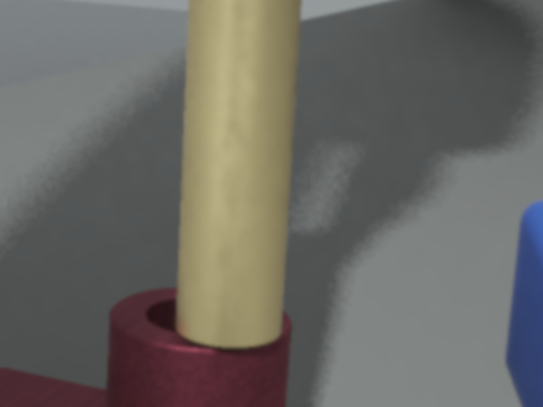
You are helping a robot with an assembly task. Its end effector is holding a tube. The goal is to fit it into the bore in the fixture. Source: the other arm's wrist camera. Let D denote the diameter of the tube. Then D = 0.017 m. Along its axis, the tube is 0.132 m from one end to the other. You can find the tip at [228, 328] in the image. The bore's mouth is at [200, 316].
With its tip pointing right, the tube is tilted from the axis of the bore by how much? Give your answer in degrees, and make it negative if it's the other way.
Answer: 1

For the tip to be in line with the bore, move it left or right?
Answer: Left

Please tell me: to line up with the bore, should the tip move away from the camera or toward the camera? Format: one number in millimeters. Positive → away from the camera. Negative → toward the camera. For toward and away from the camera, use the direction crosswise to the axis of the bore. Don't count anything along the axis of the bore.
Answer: 9

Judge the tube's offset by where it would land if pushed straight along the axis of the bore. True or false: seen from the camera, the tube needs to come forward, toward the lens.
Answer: False
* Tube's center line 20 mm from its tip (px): [234, 209]
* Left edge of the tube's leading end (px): [176, 325]
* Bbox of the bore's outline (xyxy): [145, 297, 255, 336]
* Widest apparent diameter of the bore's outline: 111 px
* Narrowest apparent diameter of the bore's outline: 38 px
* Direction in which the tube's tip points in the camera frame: [-0.03, 0.94, 0.33]
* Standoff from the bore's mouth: 2 mm
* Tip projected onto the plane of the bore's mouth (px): [228, 336]
